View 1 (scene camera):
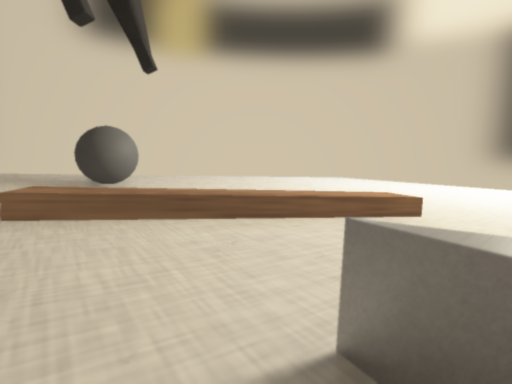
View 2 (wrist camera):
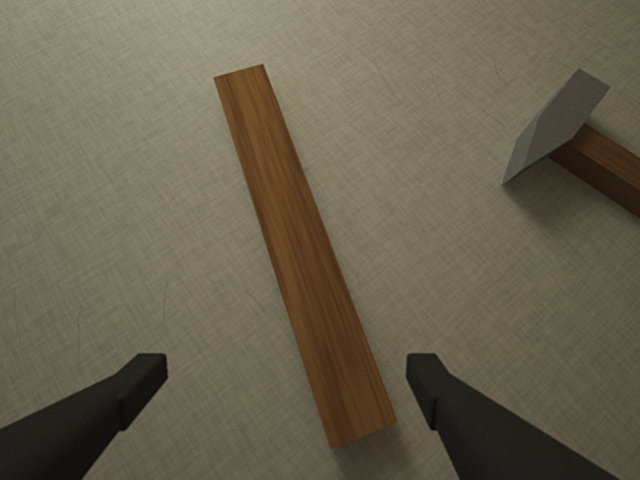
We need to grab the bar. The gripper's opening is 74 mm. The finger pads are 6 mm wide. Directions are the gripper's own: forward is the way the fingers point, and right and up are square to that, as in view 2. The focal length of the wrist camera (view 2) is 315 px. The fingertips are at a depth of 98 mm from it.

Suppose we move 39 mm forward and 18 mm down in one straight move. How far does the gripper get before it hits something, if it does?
All the way

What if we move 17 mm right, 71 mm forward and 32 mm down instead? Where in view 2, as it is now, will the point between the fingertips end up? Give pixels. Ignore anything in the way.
[331, 349]
